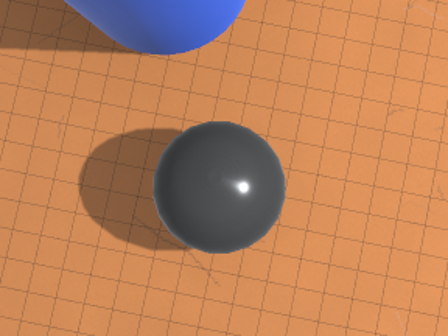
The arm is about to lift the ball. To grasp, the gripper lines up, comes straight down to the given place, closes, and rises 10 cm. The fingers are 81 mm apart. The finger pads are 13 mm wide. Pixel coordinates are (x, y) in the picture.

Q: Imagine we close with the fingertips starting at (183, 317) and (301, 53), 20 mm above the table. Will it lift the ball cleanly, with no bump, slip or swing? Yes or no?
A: Yes
